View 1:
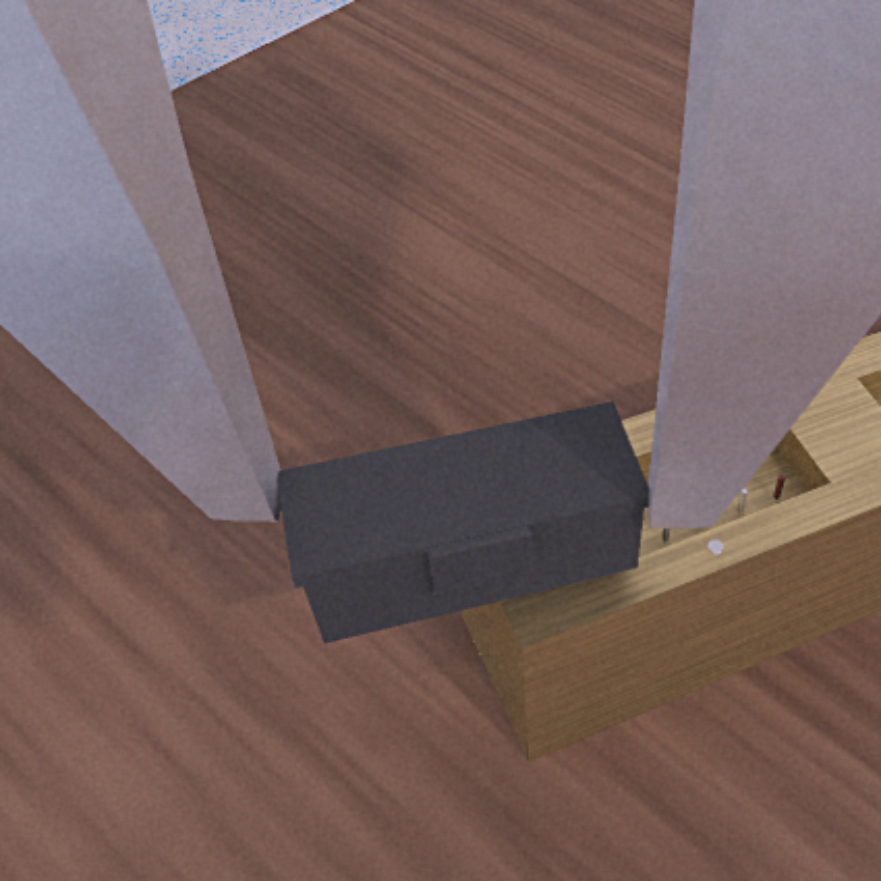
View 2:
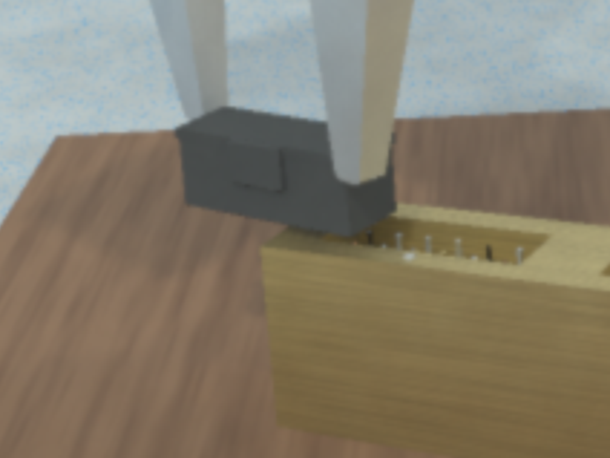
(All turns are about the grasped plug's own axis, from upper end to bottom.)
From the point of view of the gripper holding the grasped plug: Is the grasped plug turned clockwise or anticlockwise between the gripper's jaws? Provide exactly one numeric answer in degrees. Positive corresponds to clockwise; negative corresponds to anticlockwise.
-17
